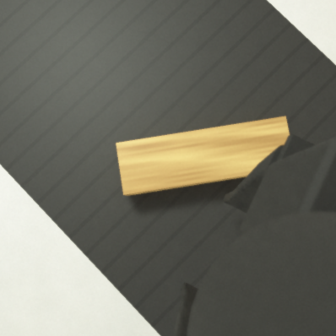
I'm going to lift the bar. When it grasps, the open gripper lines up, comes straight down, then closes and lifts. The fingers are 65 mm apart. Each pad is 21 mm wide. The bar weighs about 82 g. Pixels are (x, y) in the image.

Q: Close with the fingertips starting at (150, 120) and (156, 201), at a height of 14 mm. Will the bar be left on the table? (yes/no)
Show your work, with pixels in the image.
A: Way in: clear.
The fingers overlap it by 11 mm from their tips.
Width at the pads: 41 mm
Once gripped, the pads press on it head-on.
Weight: about 82 g
Center of mass: (203, 157), 41 mm horizontally from the middle of where it's gripped
The pads can hold that.
Answer: no
